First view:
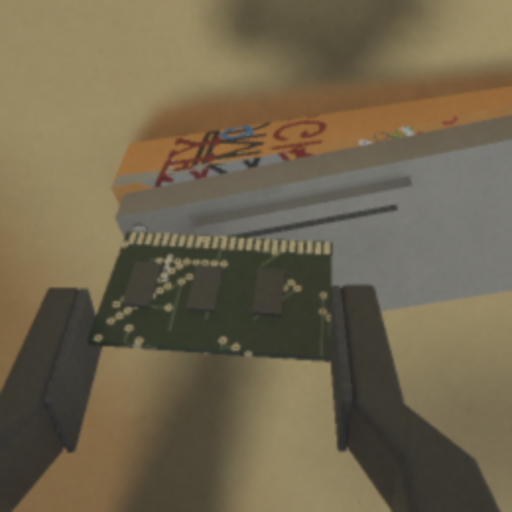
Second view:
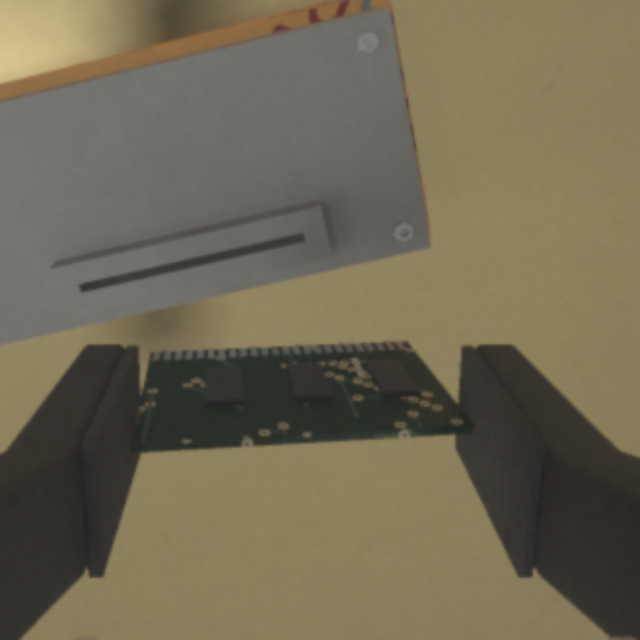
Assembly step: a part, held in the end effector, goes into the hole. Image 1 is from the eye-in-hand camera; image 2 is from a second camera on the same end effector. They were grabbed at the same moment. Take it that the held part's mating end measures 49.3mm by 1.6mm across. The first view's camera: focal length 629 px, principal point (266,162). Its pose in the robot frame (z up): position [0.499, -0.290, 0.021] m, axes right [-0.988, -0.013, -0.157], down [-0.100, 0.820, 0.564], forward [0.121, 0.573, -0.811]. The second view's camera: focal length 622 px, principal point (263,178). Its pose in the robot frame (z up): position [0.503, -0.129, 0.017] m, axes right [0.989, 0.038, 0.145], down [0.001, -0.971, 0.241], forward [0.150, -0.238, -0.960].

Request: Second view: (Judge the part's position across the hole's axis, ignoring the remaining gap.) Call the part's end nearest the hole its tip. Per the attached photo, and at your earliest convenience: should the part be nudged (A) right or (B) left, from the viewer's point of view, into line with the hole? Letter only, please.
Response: B

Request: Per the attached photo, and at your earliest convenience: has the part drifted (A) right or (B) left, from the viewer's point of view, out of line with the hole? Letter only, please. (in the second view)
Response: A

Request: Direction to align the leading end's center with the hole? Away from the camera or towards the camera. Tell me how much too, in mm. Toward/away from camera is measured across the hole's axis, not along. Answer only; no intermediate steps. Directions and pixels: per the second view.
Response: Towards, 9.0 mm

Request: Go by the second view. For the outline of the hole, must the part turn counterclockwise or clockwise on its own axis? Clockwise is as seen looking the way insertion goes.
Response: Counterclockwise

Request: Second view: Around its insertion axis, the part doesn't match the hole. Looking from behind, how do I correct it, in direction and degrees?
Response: Counter-clockwise by 13.5°

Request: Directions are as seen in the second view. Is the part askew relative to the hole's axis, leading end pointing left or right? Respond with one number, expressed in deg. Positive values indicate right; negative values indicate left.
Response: -3.6

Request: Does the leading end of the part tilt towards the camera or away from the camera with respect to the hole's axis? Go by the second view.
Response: Away

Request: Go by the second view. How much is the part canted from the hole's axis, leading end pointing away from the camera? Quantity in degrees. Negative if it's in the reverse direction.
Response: 7.9

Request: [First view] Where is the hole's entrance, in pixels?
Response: (304,224)

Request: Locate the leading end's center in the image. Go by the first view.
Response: (228,238)

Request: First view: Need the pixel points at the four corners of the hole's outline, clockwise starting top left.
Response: (215,237), (396,204), (397,210), (217,243)

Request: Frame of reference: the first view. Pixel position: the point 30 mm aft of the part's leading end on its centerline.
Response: (206,348)

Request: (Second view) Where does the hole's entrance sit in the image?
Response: (190,263)

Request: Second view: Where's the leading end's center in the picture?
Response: (281,349)

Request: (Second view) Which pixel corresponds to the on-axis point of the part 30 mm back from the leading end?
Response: (306,436)

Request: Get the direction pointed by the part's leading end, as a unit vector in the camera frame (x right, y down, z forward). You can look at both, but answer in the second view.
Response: [-0.09, -0.14, 0.99]

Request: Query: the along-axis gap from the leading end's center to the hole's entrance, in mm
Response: 18.1 mm

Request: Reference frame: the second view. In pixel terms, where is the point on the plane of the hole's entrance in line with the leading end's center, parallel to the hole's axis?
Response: (277,305)

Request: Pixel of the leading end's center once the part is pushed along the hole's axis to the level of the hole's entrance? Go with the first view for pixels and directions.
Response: (234,193)

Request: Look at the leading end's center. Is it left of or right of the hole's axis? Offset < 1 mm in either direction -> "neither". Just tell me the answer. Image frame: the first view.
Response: Left

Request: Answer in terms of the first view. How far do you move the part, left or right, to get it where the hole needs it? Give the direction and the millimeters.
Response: 19.1 mm right
